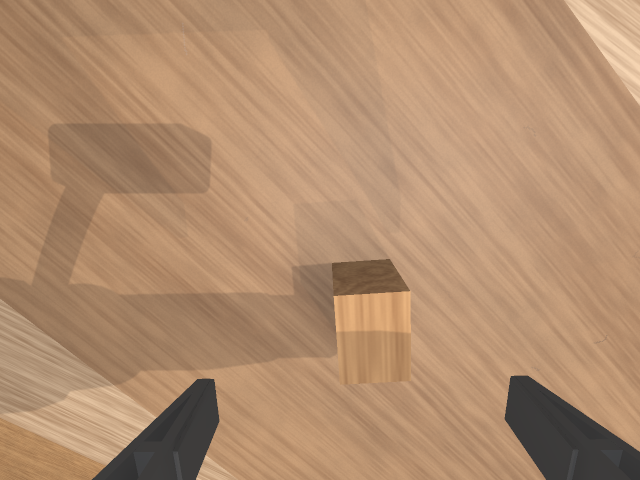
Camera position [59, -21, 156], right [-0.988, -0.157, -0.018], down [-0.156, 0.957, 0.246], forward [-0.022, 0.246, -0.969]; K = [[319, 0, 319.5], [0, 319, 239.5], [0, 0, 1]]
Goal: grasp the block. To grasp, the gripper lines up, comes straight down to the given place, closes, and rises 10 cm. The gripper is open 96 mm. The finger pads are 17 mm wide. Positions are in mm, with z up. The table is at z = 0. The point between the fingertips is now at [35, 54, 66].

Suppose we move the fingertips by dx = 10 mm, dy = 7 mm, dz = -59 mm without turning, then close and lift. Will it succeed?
Yes

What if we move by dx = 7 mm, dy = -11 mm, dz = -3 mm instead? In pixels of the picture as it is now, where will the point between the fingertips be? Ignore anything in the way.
[346, 362]

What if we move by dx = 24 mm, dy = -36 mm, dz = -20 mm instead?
[307, 265]

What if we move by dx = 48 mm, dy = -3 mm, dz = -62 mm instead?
[257, 292]

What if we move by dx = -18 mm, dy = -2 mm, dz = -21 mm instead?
[402, 362]

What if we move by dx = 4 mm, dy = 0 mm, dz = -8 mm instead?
[346, 380]

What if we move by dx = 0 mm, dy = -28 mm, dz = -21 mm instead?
[368, 296]

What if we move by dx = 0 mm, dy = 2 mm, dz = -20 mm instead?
[354, 366]
